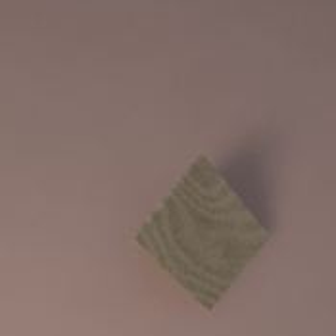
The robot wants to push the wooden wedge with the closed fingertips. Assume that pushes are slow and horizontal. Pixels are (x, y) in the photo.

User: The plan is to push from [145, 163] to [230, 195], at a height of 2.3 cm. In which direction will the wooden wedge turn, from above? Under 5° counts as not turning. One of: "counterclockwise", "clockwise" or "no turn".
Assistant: clockwise
